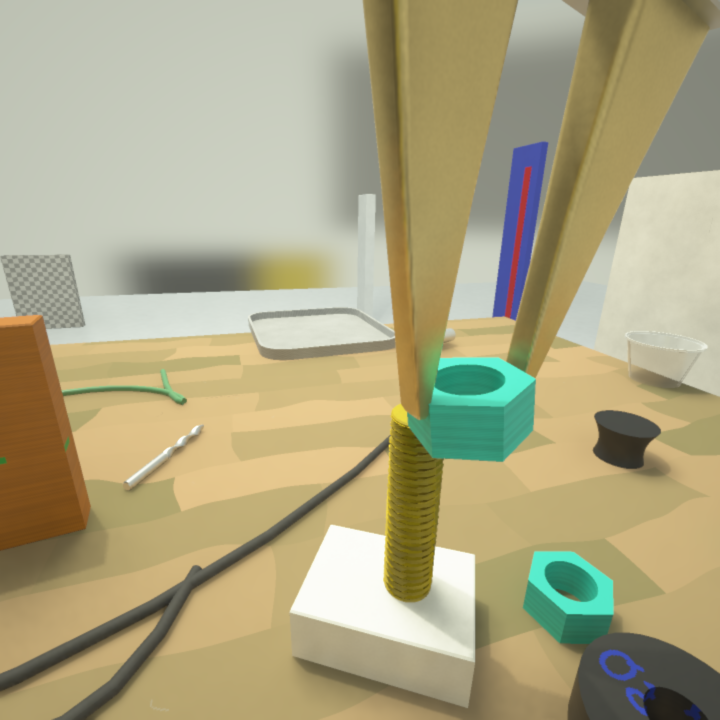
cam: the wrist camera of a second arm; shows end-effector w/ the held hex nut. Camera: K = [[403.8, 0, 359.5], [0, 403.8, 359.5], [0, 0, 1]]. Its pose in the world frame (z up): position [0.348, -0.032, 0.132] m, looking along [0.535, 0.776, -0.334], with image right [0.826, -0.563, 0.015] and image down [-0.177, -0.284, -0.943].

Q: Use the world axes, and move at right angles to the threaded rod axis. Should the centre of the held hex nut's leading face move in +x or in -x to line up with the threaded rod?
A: -x
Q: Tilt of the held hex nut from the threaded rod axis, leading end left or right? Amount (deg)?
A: Right, 7°
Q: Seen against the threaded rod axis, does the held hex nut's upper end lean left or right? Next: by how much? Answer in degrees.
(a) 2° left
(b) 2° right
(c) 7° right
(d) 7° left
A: d
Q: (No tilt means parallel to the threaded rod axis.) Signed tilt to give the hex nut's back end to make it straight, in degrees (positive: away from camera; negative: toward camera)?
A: +4°
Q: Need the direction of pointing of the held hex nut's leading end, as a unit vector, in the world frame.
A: [0.13, -0.04, -0.99]
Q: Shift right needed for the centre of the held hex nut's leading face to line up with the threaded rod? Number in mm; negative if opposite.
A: -12.7
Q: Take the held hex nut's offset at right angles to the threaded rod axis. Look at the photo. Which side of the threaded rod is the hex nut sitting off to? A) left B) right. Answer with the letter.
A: B
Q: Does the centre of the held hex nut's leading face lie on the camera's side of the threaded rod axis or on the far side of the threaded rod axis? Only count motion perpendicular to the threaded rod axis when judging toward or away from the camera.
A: Camera's side
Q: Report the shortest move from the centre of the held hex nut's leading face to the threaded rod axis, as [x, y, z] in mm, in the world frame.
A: [-1.5, 15.8, 0.0]
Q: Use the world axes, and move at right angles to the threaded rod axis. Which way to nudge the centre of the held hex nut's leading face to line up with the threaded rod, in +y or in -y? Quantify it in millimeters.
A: +y, 15.8 mm
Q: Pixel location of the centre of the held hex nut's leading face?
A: [468, 428]
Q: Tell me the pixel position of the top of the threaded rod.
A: [419, 412]
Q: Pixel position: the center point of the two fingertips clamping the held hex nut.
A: [465, 406]
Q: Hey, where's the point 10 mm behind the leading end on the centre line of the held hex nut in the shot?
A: [467, 392]
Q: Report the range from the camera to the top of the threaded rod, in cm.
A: 11.3 cm
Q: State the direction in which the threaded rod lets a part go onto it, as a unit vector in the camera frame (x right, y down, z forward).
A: [-0.01, 0.94, 0.33]
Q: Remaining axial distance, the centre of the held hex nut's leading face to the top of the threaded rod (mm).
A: 1.9 mm
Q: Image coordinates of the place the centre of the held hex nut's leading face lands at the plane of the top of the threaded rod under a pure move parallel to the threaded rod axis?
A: [467, 435]
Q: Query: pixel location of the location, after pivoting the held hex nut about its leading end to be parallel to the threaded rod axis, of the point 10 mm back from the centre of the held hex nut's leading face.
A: [472, 391]
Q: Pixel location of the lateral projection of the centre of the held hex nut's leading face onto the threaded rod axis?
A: [419, 406]
